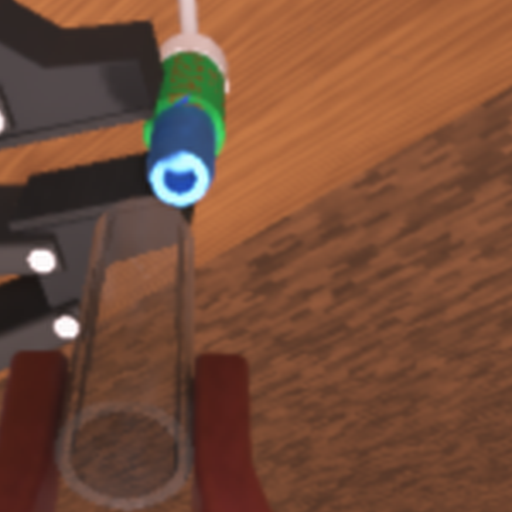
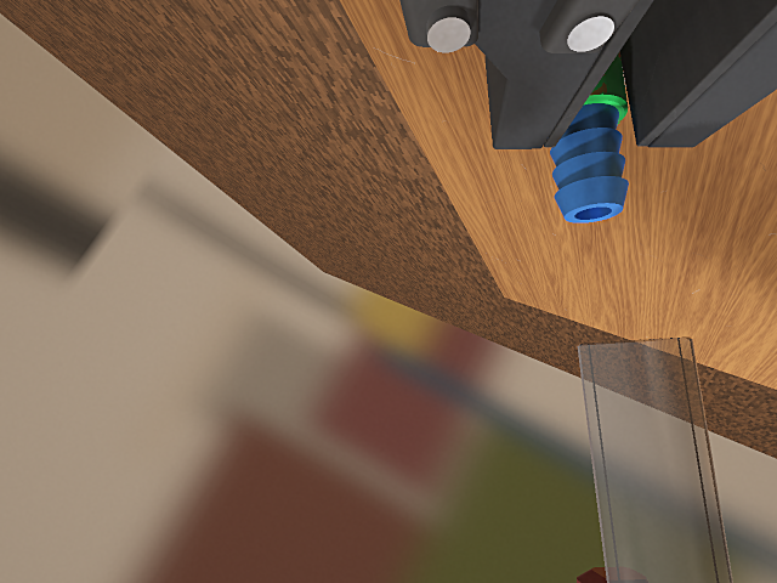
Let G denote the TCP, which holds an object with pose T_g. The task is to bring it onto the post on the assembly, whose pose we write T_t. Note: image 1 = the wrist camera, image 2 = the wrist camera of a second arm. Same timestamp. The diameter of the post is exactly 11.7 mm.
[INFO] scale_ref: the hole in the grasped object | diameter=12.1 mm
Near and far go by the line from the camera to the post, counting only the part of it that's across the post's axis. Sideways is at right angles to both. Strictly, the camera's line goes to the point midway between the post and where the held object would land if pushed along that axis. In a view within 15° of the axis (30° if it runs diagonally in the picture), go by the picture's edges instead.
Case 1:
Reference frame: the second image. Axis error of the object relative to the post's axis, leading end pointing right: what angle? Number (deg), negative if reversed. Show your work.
Leading end at (631, 340)
30 mm back along its center line: (662, 555)
If it were straight, that would be at (659, 559)
The difference has a component of 4.2 px right
At about 8.56 px/mm, that's 4.2 / 8.56 = 0.5 mm
Its back end leans asin(0.5 / 30) = 1° that way, so its leading end points left
Final answer: -1

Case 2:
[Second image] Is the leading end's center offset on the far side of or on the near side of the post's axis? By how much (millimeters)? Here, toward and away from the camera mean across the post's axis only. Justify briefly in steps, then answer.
The second image: leading end at (631, 340), post at (592, 213)
The first image: leading end at (143, 243), post at (179, 179)
Let g be the gap along the axis, d the offset away from the second image's camera, and s the offset to the right in the second image
s ≈ 3.2 mm
In the second image it looks 19.8 mm out along the axis: 0.95 g + 0.33 d - 0.01 s = 19.8
In the first image it looks 9.8 mm out along the axis: 0.44 g - 0.67 d - 0.6 s = 9.8
Solving: g = 21.9 mm, d = -3.1 mm
Final answer: 3.1 mm to the near side

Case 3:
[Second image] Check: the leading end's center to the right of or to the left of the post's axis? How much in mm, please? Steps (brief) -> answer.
Leading end at (631, 340), post at (592, 213)
Gap along the axis ≈ 22.0 mm
Pushed straight on, it lands at (613, 203)
Its miss has a component of 22.0 px right
Scale that way ≈ 6.8 px/mm
Offset = 22.0 / 6.8 = 3.2 mm
Final answer: 3.2 mm right

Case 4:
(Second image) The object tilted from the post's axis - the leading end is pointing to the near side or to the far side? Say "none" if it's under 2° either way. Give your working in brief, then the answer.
If it were straight, the object would be seen about 86° from end-on
It's seen about 89° from end-on
Its back end leans 89 - 86 = 3° to the far side, so its leading end points to the near side
Final answer: near side
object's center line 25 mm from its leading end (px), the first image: (135, 331)
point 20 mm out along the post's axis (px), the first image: (174, 238)
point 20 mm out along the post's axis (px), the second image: (606, 330)
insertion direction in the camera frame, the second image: [-0.02, -0.98, 0.20]
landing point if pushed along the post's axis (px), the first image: (152, 177)
